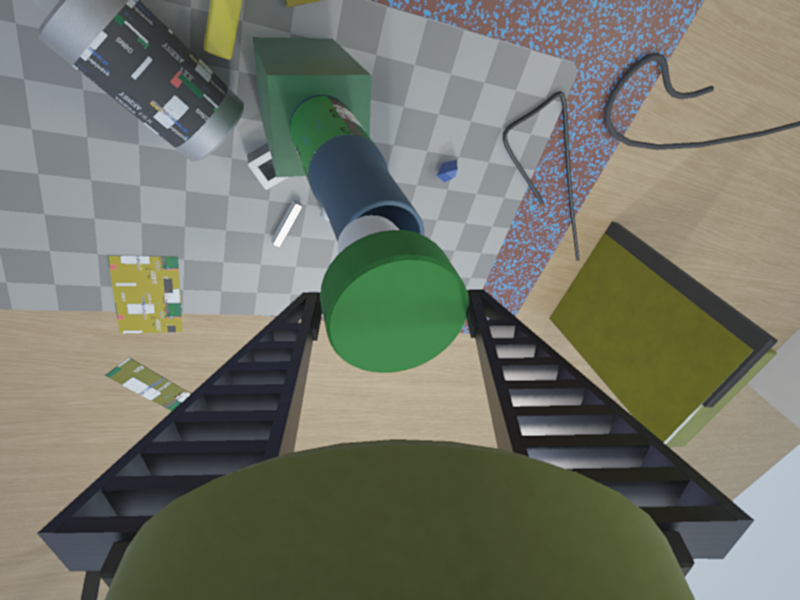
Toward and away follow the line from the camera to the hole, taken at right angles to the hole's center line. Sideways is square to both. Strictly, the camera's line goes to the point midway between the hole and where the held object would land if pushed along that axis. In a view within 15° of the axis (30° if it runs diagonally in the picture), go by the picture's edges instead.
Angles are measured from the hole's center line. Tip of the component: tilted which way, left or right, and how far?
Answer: 2° to the right
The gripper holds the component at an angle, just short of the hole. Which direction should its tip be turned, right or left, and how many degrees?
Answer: Left, 2 degrees
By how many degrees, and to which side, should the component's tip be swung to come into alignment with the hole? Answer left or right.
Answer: 2 degrees, left
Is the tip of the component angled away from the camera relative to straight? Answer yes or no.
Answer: yes
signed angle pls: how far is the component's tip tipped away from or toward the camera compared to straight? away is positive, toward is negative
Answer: +4°
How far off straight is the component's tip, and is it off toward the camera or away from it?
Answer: 4°, away from the camera
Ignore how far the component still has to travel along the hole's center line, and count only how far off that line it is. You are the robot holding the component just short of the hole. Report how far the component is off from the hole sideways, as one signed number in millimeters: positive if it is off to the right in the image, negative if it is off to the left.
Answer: -5.4 mm
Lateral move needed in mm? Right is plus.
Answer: 5.4 mm
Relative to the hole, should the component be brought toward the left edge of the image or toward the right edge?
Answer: It should be brought toward the right edge.
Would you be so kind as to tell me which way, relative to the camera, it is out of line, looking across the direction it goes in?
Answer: Toward the camera
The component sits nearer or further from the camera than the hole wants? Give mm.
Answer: Nearer, 8.5 mm.
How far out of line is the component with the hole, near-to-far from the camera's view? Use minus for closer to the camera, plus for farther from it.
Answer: -8.5 mm
